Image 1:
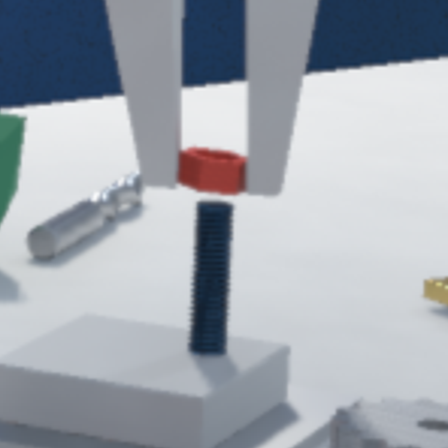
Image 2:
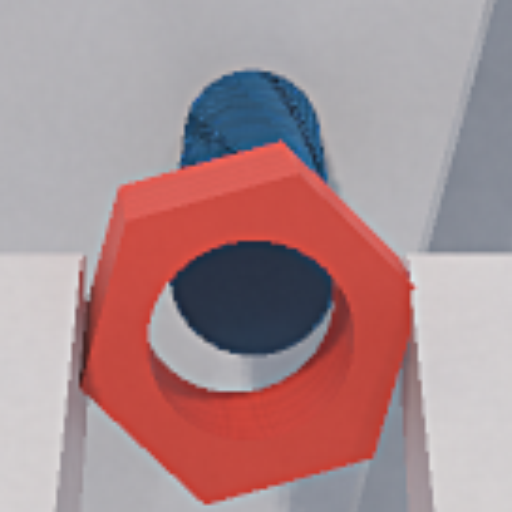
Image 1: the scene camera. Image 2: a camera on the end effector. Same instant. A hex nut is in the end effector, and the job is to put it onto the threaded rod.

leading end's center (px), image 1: [211, 187]
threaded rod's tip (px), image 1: [214, 203]
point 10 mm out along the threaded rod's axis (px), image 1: [217, 155]
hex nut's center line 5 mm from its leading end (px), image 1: [215, 163]
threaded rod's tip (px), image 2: [253, 276]
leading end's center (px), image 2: [236, 298]
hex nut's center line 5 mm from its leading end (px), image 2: [247, 329]
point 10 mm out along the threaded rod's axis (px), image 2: [254, 340]
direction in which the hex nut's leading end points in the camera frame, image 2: [-0.09, -0.19, 0.98]
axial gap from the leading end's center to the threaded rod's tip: 3.3 mm
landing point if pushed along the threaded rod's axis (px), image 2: [236, 278]
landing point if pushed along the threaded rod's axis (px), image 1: [210, 203]
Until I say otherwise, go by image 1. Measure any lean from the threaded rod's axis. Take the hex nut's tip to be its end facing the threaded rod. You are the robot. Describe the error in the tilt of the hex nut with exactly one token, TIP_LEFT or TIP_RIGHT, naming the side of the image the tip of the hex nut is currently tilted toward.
TIP_LEFT
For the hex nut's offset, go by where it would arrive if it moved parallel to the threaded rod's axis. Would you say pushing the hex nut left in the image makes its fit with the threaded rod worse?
Yes
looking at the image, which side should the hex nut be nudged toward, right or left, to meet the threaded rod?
right
